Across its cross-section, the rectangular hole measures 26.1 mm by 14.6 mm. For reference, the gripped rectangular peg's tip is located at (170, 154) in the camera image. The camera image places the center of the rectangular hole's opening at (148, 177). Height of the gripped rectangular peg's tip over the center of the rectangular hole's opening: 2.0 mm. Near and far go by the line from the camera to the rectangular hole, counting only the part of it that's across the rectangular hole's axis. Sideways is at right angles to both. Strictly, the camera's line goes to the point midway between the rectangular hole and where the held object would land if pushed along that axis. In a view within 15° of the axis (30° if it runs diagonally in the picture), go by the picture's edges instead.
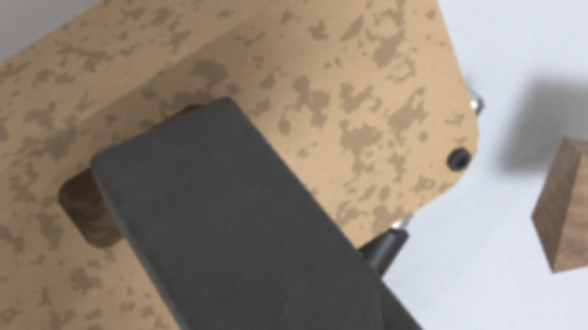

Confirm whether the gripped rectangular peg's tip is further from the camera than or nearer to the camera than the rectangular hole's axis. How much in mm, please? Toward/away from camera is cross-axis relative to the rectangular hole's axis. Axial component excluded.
3.0 mm nearer

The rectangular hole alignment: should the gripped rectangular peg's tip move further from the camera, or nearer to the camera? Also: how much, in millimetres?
3.0 mm further

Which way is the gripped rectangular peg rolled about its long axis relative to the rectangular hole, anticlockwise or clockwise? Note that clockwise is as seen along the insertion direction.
Clockwise

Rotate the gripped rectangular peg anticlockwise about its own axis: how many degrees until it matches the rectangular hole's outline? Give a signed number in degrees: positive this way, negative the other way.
9.6

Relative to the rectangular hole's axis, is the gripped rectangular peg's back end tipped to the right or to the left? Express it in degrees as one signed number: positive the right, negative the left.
1.0

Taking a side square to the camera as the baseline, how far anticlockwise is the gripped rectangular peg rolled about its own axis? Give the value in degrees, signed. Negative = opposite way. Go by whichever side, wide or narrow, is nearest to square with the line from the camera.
-12.6

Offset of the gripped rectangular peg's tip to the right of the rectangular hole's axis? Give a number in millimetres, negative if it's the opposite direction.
4.5

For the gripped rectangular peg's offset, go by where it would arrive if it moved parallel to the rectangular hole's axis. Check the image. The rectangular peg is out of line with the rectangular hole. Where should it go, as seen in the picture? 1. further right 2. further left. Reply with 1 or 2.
2

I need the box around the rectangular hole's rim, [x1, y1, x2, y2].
[49, 95, 242, 255]

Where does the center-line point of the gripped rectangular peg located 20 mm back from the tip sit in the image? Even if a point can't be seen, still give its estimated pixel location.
(221, 228)

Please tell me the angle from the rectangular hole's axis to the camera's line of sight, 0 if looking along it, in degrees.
37.3

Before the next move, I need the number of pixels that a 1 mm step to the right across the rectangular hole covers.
6.7

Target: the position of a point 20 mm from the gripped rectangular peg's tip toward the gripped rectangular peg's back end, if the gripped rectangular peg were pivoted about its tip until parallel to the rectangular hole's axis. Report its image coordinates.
(220, 230)

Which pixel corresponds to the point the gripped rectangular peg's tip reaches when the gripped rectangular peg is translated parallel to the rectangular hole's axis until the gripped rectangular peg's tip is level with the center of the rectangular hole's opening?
(165, 147)
